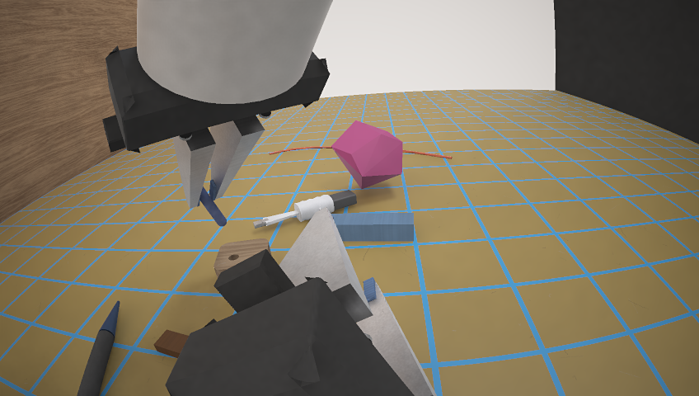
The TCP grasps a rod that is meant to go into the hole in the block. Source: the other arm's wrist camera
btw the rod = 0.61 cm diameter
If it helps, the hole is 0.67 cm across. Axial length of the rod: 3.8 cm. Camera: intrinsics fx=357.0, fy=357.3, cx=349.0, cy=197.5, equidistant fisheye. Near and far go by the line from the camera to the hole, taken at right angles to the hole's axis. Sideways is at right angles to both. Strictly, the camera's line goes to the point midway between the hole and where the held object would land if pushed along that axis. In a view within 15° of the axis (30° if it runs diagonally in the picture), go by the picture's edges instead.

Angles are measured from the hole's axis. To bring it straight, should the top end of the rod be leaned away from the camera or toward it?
Lean it 5.1 degrees away from the camera.
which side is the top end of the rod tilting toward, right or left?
left
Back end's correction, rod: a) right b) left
a
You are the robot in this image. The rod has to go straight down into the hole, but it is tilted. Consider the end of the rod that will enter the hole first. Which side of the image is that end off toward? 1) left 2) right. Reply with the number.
2
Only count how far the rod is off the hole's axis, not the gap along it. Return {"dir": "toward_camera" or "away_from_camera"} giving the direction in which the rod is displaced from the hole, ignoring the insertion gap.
{"dir": "away_from_camera"}
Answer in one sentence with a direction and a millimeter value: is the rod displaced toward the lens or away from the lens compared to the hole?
It is displaced 6.1 mm away from the lens.
